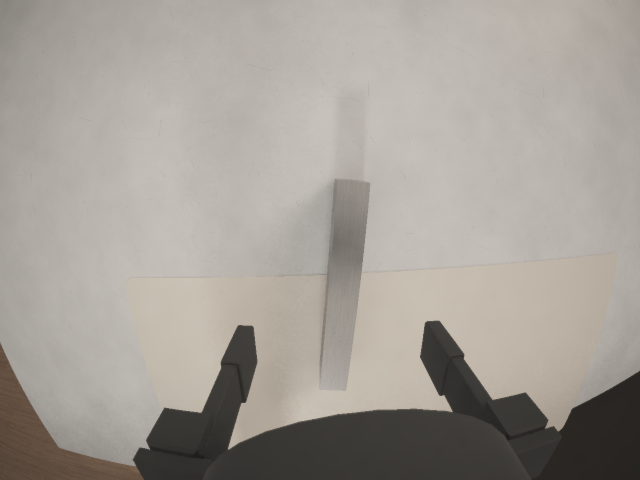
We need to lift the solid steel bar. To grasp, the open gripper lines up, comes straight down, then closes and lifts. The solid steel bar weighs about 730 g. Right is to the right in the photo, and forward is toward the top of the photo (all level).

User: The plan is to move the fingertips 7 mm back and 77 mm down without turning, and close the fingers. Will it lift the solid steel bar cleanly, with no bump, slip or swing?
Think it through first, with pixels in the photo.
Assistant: Open fingertips: (275, 295) and (388, 293)
Their height above the table: 13 mm
Way in: clear.
The fingers overlap it by 19 mm from their tips.
Width at the pads: 20 mm
Once gripped, the pads press on it head-on.
Weight: about 730 g
Center of mass: (341, 290), 4 mm horizontally from the middle of where it's gripped
The pads can hold that.
Answer: Yes.

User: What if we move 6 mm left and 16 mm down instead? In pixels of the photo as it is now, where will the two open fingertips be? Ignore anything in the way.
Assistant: (249, 328) and (402, 325)

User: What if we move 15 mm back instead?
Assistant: (258, 369) and (418, 364)
